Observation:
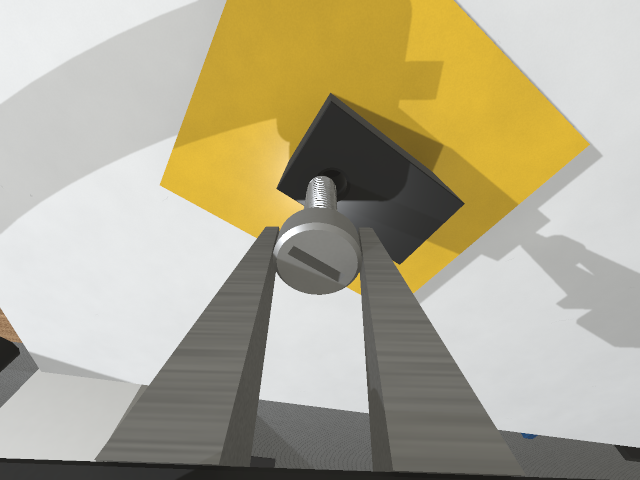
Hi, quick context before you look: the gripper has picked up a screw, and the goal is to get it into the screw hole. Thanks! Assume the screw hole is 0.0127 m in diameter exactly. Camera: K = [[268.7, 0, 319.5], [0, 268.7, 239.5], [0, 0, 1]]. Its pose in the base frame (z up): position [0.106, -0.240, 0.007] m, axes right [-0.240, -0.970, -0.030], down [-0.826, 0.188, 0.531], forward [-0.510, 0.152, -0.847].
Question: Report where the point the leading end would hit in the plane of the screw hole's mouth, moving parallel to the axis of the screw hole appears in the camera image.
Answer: (322,185)
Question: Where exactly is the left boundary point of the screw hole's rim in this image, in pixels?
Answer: (317,185)
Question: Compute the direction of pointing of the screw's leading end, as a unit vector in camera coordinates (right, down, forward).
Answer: [0.03, -0.53, 0.85]
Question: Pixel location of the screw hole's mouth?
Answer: (331,185)
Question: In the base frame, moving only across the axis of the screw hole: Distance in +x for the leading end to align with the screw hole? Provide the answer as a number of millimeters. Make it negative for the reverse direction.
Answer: -1
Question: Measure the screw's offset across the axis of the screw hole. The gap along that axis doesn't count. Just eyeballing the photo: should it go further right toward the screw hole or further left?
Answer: It should go further right.
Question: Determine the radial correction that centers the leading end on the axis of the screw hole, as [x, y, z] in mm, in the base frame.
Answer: [-0.9, -4.1, 0.0]
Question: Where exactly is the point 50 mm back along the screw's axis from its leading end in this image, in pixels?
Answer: (317,261)
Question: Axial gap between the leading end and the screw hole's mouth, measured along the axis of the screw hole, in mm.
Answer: 3 mm
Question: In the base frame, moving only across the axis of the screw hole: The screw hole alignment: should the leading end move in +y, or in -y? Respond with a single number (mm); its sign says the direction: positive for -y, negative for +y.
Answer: +4
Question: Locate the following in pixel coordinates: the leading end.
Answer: (321,189)
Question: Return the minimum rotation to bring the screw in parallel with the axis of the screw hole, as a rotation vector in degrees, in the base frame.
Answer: [0, 0, 0]
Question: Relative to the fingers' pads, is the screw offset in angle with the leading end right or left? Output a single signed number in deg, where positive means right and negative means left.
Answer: 0.0
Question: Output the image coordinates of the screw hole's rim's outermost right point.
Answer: (346,186)
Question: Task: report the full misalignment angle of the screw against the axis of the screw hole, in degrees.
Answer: 0.0°
